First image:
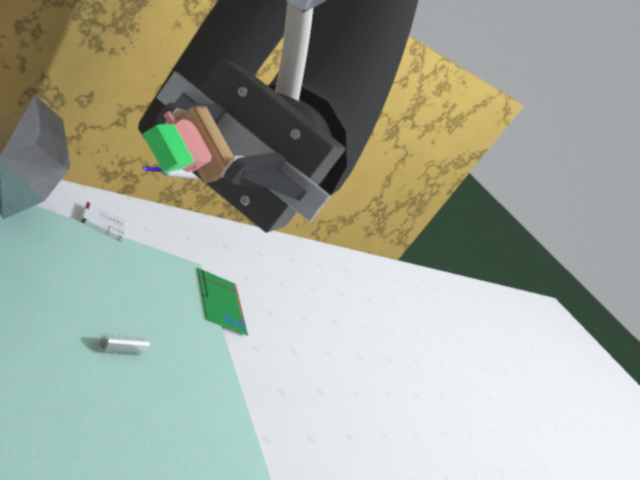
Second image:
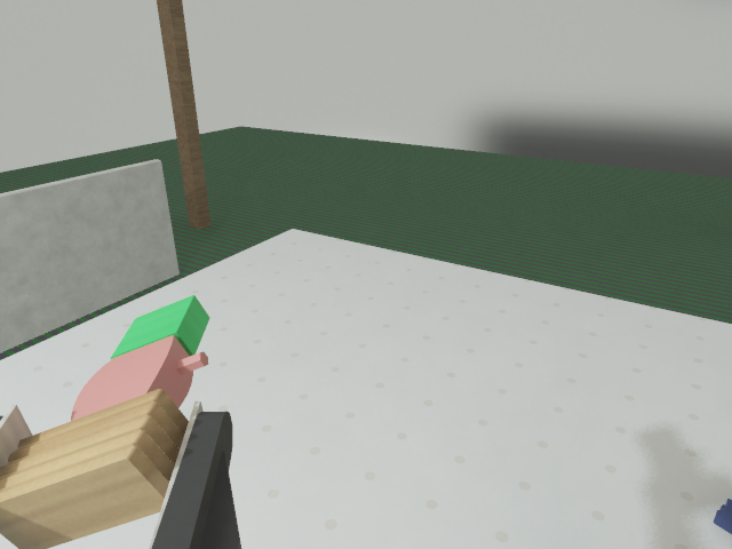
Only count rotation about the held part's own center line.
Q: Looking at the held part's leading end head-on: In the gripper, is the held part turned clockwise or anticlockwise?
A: Clockwise
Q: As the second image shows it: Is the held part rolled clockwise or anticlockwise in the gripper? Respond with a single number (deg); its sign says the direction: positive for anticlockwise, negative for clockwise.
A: 23
